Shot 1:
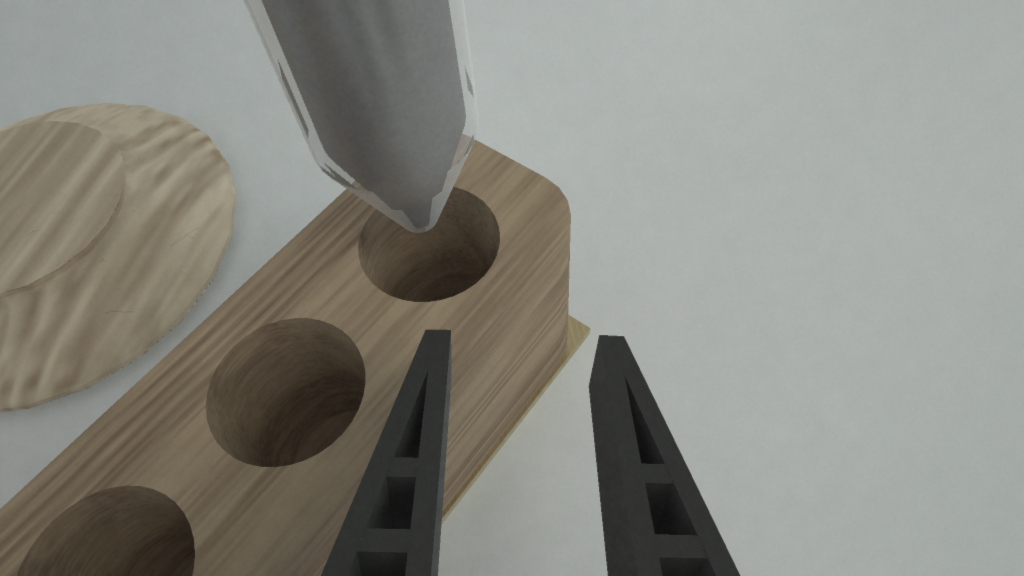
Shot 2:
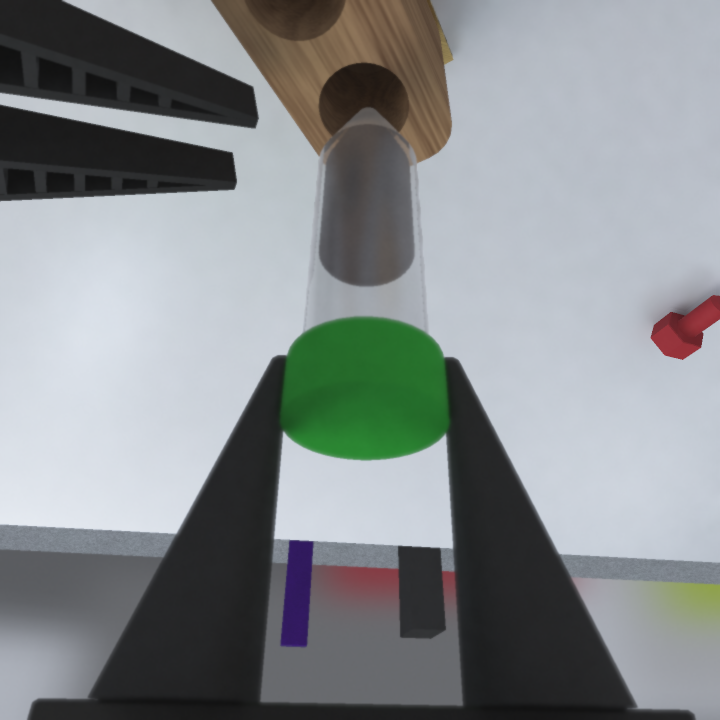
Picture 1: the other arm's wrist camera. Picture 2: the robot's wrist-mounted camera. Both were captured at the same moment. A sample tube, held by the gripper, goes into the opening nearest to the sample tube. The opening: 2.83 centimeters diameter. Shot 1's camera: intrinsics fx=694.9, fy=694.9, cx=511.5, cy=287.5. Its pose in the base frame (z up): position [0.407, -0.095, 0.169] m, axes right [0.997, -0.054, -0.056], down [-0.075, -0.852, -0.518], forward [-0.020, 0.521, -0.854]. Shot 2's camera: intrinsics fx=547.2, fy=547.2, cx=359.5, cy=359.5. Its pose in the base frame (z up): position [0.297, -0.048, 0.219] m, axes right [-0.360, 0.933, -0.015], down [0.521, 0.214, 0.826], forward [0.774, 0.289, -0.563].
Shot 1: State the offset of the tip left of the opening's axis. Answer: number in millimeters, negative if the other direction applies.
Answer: 1
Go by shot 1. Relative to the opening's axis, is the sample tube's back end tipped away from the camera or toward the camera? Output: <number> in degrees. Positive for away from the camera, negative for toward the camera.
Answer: 0.0
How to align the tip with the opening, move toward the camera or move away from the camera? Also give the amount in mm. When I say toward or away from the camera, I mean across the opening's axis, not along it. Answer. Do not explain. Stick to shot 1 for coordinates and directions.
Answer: Toward, 1 mm
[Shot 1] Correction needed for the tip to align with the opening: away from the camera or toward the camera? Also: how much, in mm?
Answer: Toward, 1 mm
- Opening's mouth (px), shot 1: (429,240)
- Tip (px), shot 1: (419,218)
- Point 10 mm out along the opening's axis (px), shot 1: (420,209)
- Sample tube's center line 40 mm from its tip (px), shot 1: (372,49)
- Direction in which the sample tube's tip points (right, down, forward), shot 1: [0.06, 0.52, 0.85]
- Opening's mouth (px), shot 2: (363,108)
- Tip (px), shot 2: (368,118)
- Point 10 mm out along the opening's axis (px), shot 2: (363,127)
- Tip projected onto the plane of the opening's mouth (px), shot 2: (368,107)
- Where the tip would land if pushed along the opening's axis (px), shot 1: (424,235)
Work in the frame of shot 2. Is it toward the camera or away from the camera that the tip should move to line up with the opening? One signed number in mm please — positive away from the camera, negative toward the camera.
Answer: 0
